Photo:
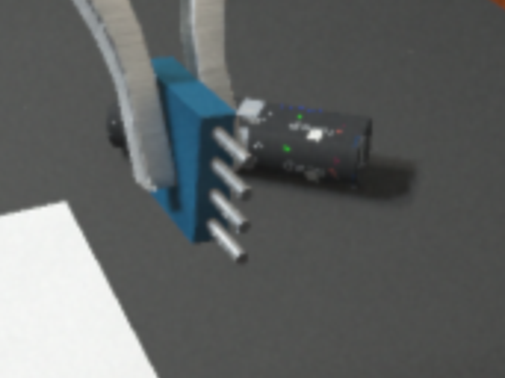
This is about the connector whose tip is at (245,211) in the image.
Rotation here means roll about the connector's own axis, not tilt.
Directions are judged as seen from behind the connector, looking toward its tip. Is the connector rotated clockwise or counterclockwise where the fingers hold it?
counterclockwise

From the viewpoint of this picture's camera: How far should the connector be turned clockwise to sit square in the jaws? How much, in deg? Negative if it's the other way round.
-5.4
